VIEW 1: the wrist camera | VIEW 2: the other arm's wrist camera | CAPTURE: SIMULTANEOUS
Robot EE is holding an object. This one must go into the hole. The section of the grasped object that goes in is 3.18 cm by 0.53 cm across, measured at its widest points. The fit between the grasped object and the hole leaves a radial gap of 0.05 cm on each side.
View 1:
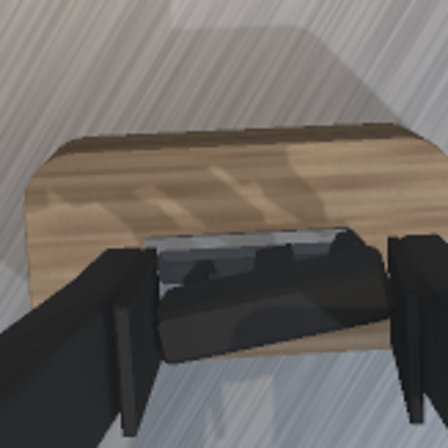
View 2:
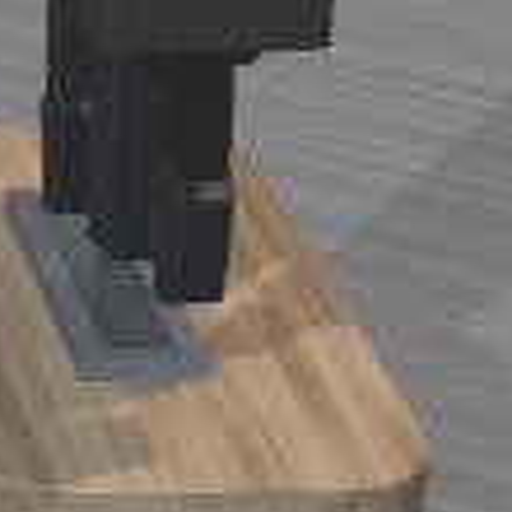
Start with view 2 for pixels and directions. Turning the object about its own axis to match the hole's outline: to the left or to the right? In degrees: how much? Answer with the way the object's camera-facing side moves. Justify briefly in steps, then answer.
Across its leading end, its midline runs from (100, 253) to (159, 249)
Matched to the hole, that would run from (99, 252) to (161, 250)
So it's rolled about 10° to the right
Answer: 10° left
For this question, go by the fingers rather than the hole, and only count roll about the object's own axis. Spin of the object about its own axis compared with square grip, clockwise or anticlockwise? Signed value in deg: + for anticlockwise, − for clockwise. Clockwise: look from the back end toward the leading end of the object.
+10
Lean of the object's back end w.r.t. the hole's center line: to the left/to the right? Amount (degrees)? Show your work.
Leading end at (130, 251)
10 mm back along its center line: (134, 132)
If it were straight, that would be at (140, 135)
The difference has a component of 5.8 px to the left
At about 12.15 px/mm, that's 5.8 / 12.15 = 0.5 mm
Its back end leans asin(0.5 / 10) = 3° that way, so its leading end points to the right
Answer: 3° left
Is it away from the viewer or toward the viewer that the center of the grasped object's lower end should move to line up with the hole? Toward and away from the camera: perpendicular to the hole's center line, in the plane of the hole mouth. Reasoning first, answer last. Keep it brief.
View 2: leading end at (130, 251), hole at (103, 270)
View 1: leading end at (276, 259), hole at (250, 263)
Let g be the gap along the axis, d the offset away from view 2's camera, and s the offset to the right in view 2
s ≈ 2.1 mm
In view 2 it looks 1.8 mm out along the axis: 0.93 g + 0.37 d = 1.8
In view 1 it looks 4.7 mm across the axis (right is positive): -0.93 d + 0.37 s = 4.7
Solving: g = 3.6 mm, d = -4.2 mm
Answer: Away
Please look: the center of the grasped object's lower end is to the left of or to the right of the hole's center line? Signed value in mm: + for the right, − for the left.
+2.1
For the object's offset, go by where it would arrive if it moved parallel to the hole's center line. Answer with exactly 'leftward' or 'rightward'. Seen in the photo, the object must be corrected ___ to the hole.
leftward
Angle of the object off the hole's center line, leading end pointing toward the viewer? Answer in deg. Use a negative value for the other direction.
+4
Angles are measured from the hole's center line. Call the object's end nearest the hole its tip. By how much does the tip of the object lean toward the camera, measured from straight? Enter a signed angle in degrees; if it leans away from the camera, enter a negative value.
4°
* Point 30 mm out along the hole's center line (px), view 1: (258, 304)
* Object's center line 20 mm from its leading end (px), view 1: (275, 290)
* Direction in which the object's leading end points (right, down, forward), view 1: [0.01, -0.17, 0.99]
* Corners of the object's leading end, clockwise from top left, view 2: (40, 205), (97, 200), (226, 301), (165, 306)
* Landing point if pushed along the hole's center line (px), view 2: (126, 291)
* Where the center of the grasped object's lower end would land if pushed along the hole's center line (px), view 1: (275, 255)
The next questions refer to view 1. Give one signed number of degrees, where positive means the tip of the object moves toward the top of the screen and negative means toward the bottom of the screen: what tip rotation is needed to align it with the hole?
-2
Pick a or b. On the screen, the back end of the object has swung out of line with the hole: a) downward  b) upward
a
